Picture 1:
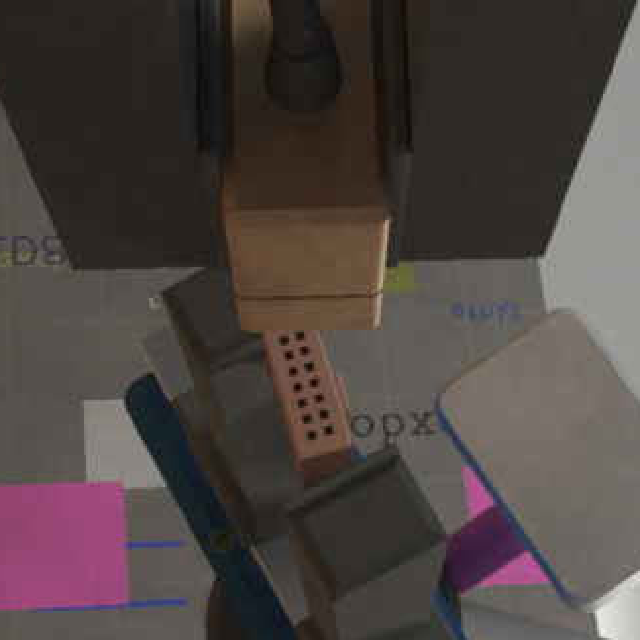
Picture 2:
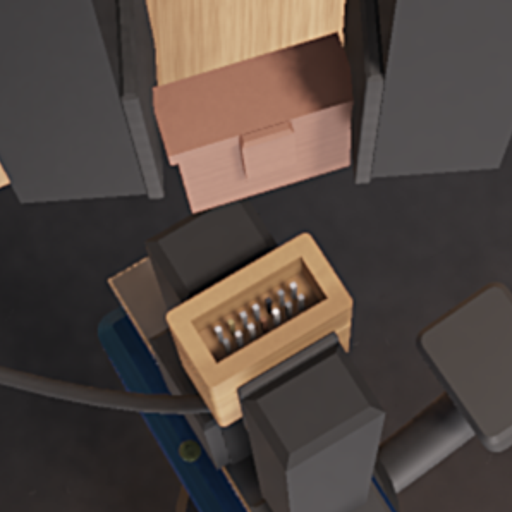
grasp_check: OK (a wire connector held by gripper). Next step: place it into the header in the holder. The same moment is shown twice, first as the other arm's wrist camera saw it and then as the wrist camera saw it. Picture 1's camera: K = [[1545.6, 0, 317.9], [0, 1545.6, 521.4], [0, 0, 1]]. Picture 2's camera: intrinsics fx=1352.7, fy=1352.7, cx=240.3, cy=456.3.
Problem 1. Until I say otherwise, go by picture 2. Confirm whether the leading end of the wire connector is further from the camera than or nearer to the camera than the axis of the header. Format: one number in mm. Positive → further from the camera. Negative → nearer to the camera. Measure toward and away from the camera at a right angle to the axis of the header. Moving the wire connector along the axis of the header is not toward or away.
1.7
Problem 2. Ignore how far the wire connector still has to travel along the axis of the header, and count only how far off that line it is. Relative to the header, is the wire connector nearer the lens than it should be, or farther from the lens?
Farther
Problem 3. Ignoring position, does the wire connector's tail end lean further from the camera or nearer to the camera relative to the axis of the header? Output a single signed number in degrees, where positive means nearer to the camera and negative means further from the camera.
2
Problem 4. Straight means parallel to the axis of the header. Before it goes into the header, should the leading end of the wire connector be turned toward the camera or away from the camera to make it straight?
toward
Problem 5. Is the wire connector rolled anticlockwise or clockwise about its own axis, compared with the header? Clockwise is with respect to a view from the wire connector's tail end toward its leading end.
Clockwise
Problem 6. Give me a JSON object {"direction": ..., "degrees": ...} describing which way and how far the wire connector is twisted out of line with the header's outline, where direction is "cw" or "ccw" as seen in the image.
{"direction": "cw", "degrees": 14}
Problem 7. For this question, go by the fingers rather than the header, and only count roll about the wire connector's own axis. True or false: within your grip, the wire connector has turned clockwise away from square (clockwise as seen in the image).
False
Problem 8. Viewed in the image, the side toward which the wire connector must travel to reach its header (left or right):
Left
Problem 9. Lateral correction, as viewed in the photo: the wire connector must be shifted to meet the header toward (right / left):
Left
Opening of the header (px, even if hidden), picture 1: x=306, y=209
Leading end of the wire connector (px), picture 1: x=306, y=385
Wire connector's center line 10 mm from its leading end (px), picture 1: x=309, y=406
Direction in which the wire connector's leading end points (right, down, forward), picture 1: [-0.03, -0.18, -0.98]
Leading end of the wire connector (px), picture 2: x=262, y=161
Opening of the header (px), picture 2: x=259, y=309
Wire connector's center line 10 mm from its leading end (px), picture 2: x=257, y=122
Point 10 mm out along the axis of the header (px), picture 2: x=256, y=285
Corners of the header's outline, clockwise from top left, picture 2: x=190, y=320, x=301, y=256, x=328, y=298, x=216, y=364
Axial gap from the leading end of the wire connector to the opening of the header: 43.7 mm
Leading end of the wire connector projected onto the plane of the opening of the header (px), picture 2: x=274, y=295
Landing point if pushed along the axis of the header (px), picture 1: x=300, y=238
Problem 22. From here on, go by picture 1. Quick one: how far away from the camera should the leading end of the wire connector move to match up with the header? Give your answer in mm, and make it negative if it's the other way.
2.8
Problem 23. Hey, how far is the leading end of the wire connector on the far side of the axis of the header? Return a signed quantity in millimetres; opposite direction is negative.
-2.8
